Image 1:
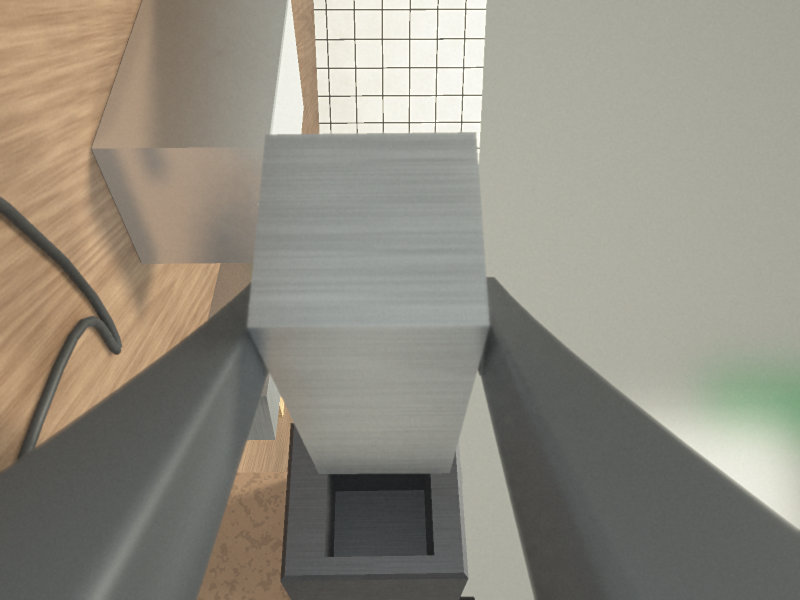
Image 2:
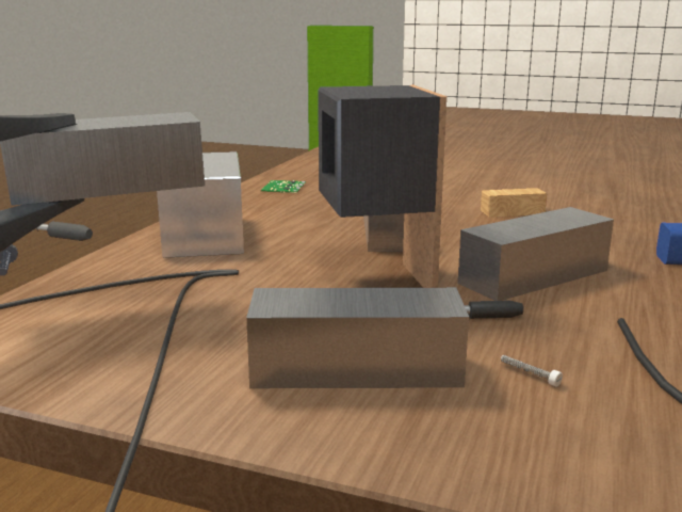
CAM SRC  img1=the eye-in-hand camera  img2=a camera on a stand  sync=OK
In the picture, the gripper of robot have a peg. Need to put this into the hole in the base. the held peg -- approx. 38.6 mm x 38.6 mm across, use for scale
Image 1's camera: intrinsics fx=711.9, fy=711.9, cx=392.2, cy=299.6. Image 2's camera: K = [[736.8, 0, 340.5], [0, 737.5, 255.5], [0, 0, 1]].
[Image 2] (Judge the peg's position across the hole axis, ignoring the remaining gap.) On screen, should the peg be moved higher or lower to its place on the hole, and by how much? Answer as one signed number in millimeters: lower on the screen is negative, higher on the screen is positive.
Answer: -2.9 mm

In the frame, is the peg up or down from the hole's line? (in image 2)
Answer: It's up from the line in the frame.

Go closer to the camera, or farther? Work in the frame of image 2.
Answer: Closer.

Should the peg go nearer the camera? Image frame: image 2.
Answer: Yes

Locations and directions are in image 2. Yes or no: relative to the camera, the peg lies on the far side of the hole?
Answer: Yes

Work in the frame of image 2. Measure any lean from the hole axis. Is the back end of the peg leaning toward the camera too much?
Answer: Yes

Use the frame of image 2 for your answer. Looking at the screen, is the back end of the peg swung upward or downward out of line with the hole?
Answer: downward
